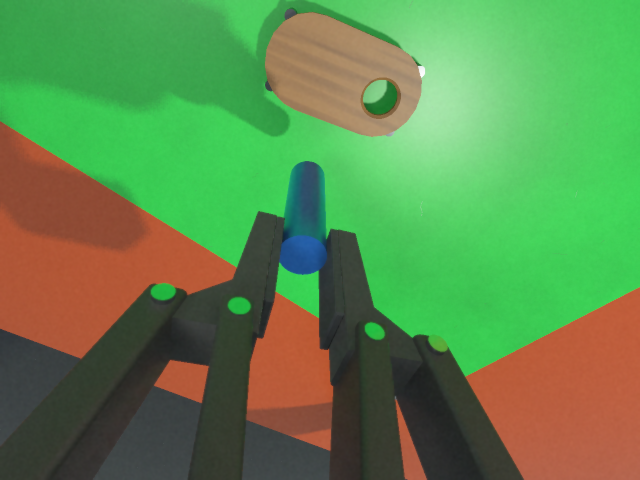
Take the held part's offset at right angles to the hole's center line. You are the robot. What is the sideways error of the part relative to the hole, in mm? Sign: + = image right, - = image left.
-37.3 mm
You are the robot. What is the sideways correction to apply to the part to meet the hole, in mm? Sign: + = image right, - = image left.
+37.3 mm
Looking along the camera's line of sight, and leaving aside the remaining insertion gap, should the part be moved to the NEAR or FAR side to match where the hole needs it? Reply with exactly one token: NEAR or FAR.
NEAR
